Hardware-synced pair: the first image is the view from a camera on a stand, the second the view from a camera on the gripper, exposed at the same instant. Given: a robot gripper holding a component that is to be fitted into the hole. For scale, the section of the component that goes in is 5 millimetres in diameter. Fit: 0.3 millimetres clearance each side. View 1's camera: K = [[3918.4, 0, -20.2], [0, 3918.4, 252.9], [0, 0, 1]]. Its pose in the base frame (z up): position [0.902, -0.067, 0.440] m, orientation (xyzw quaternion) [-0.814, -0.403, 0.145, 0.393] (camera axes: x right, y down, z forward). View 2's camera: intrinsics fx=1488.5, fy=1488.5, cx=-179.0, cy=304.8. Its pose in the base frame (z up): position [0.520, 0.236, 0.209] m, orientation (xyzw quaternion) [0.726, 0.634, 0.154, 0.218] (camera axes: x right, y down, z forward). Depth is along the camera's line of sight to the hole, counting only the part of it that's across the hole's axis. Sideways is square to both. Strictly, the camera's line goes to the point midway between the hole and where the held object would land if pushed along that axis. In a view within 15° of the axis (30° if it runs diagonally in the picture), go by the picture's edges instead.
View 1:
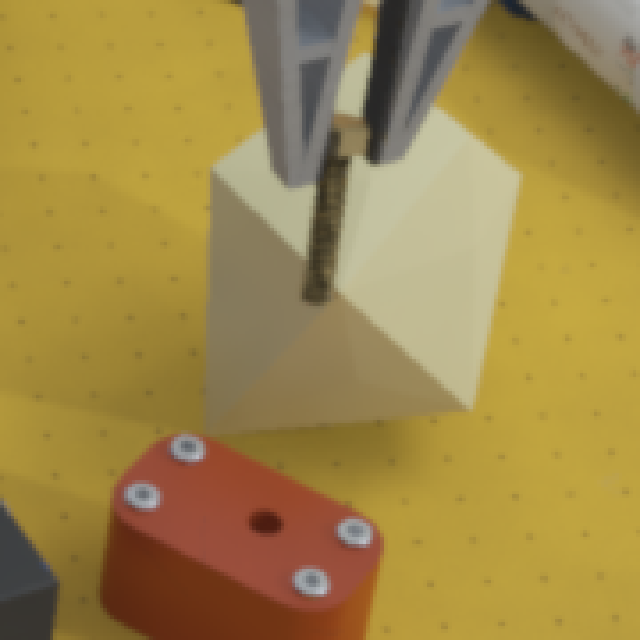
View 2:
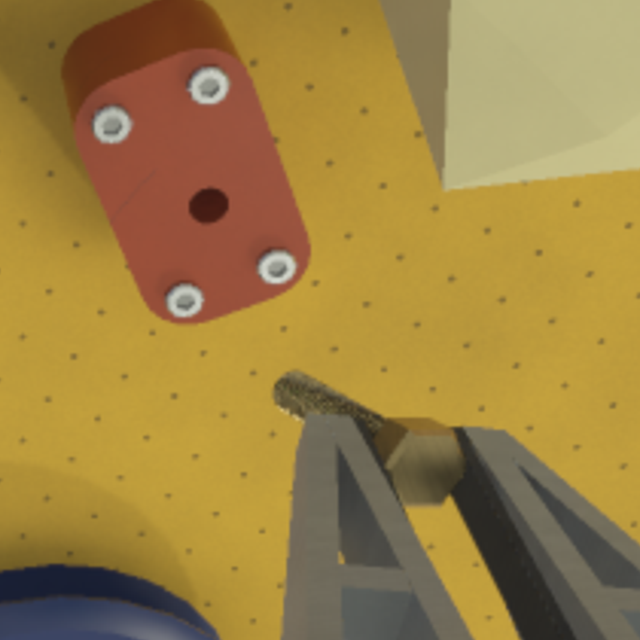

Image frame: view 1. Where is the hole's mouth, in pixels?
[265, 522]
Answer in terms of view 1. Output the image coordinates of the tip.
[316, 300]
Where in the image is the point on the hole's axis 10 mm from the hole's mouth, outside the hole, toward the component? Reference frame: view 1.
[273, 476]
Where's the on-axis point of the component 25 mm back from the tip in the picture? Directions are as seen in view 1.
[338, 137]
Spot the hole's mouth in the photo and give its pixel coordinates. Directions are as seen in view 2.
[208, 205]
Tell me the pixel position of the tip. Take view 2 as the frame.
[291, 390]
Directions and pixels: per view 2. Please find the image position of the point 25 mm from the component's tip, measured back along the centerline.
[412, 461]
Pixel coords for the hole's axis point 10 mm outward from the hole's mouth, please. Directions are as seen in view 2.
[221, 239]
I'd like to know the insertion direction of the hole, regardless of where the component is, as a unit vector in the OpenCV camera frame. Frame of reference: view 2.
[0.05, -0.51, 0.86]
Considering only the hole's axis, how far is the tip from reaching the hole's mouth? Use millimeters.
45.3 mm
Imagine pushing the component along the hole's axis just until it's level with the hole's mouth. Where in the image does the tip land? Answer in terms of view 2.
[220, 208]
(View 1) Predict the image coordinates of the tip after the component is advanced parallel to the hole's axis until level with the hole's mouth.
[275, 521]
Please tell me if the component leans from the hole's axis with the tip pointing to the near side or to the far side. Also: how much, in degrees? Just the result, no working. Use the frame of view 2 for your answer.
far side, 11 degrees
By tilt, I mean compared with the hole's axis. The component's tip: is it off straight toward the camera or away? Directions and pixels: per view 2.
Away, by 11°.
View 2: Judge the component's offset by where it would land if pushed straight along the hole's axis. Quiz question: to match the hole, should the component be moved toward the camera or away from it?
Toward it
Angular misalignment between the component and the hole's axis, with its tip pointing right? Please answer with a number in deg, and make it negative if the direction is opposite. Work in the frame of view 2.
-19
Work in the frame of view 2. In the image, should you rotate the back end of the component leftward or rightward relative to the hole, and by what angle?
Leftward, 19°
